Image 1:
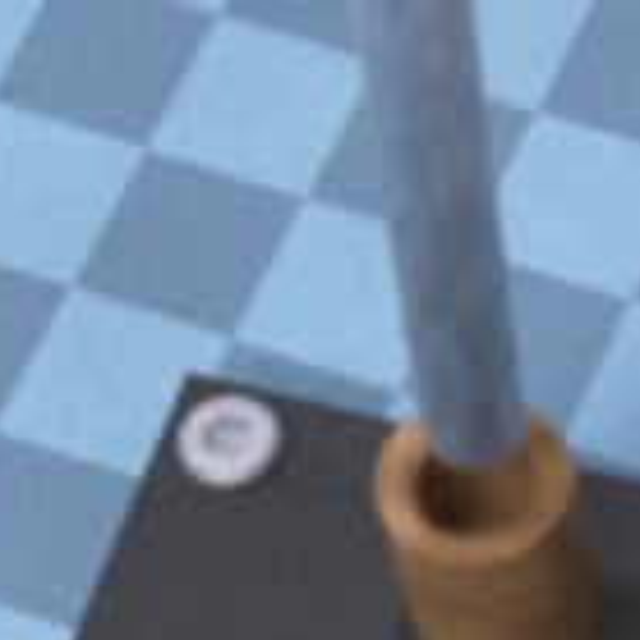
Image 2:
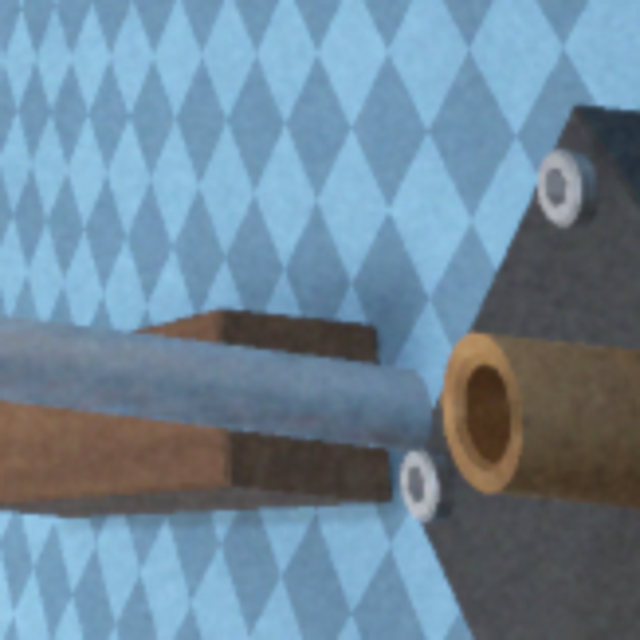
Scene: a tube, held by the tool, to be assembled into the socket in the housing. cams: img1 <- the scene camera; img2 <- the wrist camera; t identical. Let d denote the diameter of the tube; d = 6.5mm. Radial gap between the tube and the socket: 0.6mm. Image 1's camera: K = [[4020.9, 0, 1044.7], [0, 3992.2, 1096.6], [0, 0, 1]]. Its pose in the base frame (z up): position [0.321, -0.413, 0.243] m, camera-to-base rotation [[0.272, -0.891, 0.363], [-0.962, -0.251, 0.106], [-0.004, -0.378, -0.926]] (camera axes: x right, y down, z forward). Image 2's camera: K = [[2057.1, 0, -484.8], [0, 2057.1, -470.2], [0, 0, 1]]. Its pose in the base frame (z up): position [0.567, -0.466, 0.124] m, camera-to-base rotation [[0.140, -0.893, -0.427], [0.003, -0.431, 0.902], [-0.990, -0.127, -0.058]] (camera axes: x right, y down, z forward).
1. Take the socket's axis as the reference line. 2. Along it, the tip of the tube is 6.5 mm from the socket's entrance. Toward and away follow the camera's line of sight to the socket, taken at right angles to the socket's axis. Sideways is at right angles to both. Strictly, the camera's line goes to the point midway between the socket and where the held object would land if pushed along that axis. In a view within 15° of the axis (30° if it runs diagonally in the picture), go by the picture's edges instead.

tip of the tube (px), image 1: [472, 424]
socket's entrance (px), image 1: [474, 478]
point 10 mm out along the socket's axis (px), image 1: [451, 392]
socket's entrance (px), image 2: [481, 411]
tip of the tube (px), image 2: [410, 410]
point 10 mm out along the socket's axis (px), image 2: [366, 399]
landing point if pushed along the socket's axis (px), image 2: [485, 418]
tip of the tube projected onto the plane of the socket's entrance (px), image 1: [486, 479]

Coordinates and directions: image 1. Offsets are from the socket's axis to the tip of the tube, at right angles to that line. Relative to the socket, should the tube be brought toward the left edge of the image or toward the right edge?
It should be brought toward the left edge.

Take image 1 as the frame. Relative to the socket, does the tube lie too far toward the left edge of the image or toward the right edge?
It lies too far toward the right edge.

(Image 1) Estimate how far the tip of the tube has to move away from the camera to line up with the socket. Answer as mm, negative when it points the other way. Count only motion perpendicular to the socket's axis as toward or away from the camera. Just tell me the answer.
0.3

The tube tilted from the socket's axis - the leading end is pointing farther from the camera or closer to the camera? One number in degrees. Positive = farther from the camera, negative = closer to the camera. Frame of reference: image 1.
-2

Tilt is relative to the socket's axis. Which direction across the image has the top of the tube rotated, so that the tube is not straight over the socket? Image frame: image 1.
Right

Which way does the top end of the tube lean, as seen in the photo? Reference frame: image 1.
Right
